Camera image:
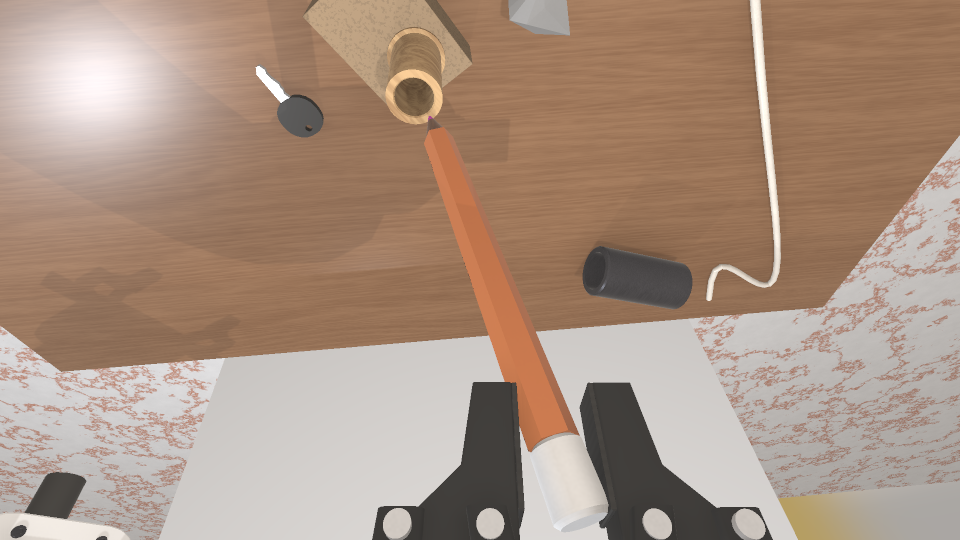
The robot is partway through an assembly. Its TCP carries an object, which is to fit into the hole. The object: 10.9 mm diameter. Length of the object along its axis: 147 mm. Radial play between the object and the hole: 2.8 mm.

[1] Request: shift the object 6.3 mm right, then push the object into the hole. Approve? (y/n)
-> No. That move goes the wrong way. Swing the object's back end 11° left, pivoting on its leading end. Move the object 6.3 mm left. Then guide it straight in.
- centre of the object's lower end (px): (429, 117)
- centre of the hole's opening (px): (414, 98)
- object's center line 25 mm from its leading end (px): (442, 151)
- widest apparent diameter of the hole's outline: 41 px
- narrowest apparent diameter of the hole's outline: 37 px
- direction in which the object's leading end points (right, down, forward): [-0.26, -0.71, 0.65]
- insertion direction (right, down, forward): [-0.08, -0.72, 0.69]
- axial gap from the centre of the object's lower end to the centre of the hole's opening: 17.7 mm
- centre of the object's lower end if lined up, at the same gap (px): (413, 118)
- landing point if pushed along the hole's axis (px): (429, 96)
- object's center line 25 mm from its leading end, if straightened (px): (429, 151)
